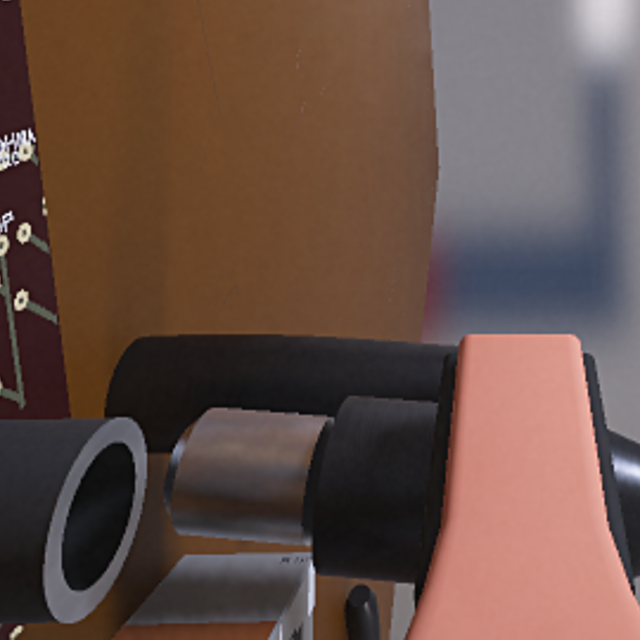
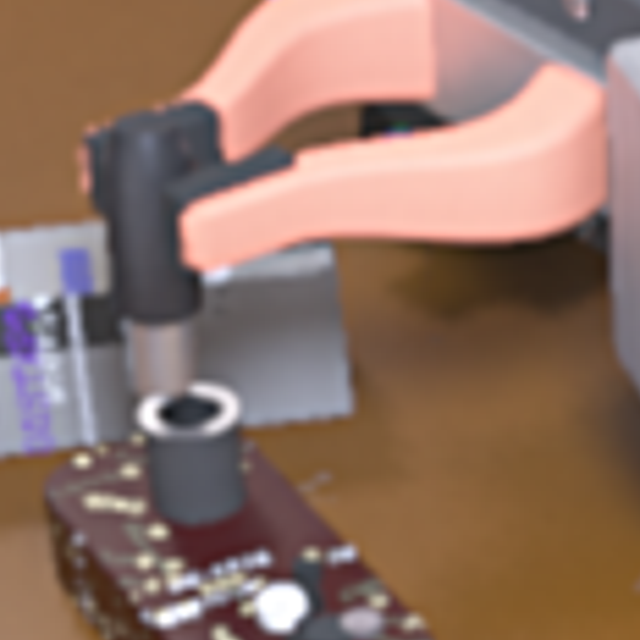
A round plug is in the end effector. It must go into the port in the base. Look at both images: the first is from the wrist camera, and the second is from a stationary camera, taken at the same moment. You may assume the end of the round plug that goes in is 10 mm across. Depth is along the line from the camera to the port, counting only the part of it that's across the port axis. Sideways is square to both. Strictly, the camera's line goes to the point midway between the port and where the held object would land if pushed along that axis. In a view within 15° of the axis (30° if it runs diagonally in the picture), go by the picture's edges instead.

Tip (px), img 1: (184, 466)
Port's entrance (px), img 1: (101, 512)
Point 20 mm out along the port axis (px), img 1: (338, 508)
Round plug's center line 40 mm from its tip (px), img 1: (628, 505)
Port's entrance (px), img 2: (189, 411)
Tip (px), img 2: (164, 390)
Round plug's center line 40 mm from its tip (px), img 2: (146, 137)
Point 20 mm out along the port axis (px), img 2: (175, 293)
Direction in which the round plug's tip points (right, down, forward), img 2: [0.00, 0.86, 0.51]
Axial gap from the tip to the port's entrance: 5 mm
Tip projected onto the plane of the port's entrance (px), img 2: (167, 421)
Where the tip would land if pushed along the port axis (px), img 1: (125, 468)
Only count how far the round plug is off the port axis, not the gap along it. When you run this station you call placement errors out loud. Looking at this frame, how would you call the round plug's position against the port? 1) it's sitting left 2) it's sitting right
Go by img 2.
1
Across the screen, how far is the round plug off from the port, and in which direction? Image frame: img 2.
3 mm to the left
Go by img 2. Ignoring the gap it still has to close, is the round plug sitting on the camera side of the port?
Yes
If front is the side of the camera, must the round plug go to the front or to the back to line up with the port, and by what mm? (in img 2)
To the back, 2 mm.
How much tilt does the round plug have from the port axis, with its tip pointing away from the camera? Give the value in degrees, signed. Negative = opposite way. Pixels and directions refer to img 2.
-4.5
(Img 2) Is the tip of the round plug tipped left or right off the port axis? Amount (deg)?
Left, 2.6°
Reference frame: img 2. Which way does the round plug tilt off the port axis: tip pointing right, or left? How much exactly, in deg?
Left, 2.6°
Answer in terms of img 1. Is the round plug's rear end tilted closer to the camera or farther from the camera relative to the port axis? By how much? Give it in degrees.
Closer, 0.9°
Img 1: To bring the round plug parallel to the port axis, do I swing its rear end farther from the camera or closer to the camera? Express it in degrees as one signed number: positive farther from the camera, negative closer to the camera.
0.9
